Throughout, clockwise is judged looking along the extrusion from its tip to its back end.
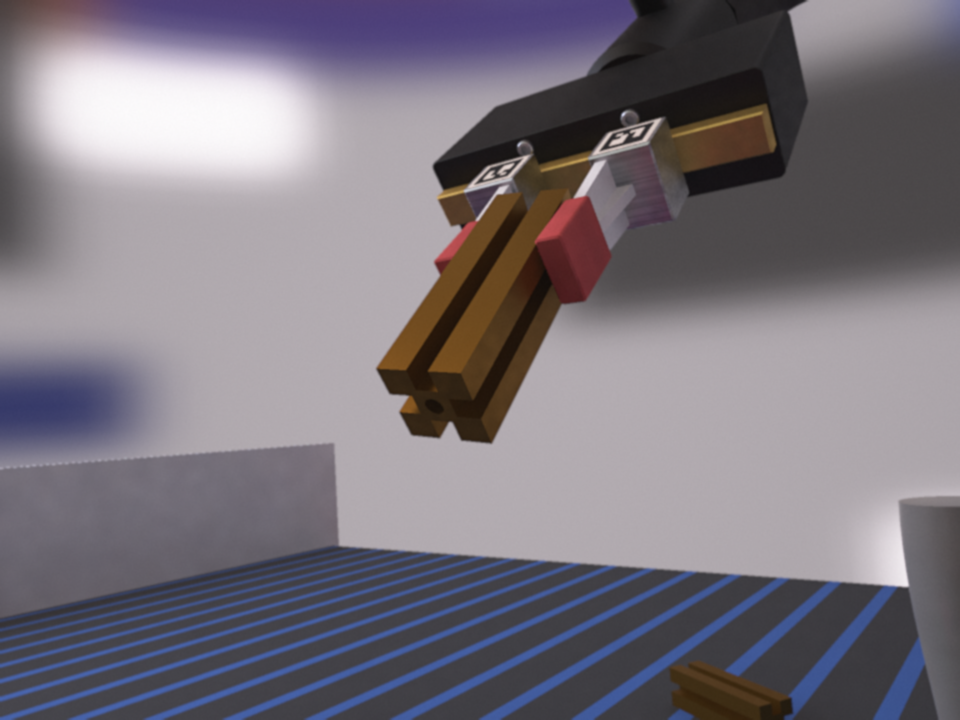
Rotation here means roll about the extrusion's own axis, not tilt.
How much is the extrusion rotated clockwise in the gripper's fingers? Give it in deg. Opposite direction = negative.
9
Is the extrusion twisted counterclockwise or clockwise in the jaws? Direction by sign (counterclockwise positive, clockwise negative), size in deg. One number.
-9
